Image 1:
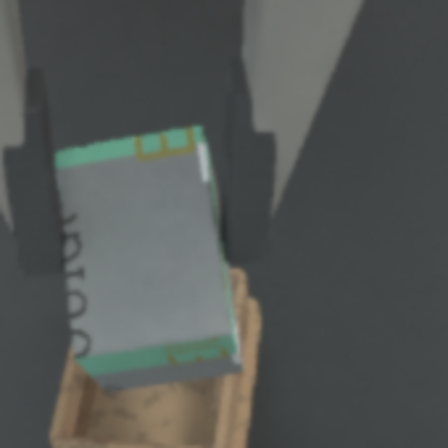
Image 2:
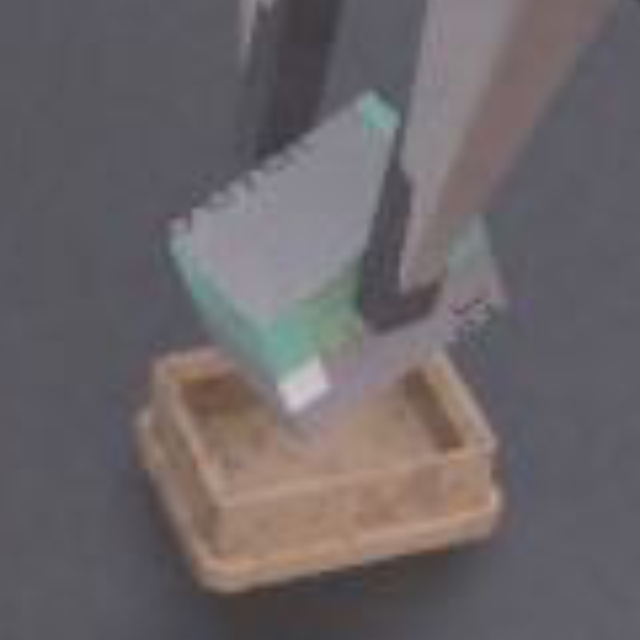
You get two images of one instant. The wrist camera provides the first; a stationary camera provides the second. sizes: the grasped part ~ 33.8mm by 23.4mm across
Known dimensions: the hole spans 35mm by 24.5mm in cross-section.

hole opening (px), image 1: [151, 354]
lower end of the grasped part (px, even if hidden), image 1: [163, 288]
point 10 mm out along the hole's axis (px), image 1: [143, 323]
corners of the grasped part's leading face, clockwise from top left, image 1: [91, 212], [215, 191], [241, 371], [110, 390]
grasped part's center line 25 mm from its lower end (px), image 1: [139, 239]
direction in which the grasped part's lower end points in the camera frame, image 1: [0.16, 0.20, 0.97]
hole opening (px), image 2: [322, 404]
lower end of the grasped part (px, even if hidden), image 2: [358, 328]
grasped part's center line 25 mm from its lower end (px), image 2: [315, 208]
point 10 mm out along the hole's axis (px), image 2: [328, 352]
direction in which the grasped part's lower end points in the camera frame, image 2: [0.30, 0.54, 0.79]
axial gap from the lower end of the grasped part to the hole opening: 17.7 mm
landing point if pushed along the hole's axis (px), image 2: [347, 422]
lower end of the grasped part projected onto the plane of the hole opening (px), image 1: [176, 346]
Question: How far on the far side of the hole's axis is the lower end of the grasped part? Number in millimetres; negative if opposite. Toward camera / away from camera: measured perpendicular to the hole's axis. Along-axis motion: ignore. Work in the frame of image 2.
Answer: -3.2
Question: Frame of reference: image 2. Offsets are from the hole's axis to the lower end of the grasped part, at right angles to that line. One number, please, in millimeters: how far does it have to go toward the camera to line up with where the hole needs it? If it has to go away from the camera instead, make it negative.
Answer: -3.2 mm
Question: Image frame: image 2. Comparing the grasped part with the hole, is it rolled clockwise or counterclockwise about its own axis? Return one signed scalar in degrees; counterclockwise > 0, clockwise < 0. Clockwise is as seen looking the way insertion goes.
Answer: 12.4
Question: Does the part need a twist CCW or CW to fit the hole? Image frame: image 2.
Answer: It needs a 12.4° twist CW.
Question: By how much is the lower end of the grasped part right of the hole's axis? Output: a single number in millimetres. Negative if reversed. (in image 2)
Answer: 3.9
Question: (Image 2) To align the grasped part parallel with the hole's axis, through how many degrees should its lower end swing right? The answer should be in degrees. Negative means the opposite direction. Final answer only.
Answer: -17.3
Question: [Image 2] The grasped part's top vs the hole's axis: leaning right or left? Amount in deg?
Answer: left, 17.3°
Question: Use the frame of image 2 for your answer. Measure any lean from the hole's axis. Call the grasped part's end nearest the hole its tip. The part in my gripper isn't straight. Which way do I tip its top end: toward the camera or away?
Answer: Away from the camera.
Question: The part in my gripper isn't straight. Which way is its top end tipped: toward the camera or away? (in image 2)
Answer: Toward the camera.
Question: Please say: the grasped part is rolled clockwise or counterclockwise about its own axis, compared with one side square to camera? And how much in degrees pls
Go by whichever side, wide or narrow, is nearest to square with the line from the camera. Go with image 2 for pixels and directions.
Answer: counterclockwise, 18.8°
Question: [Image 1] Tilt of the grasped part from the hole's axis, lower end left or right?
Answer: right
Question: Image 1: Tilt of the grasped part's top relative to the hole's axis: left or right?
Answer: left
